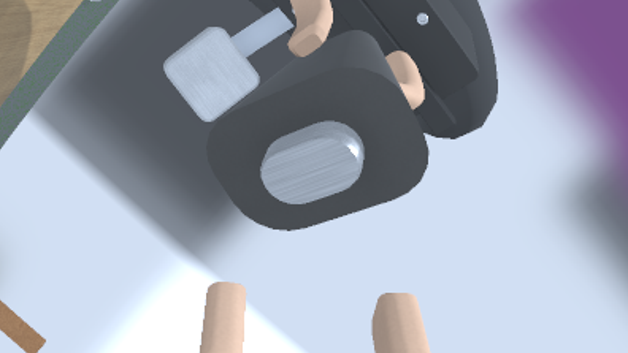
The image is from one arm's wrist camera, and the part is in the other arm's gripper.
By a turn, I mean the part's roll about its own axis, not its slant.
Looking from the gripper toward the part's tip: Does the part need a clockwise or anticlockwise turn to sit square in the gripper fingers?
Clockwise
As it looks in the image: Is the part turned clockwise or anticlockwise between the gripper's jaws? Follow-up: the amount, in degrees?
Clockwise, 11°
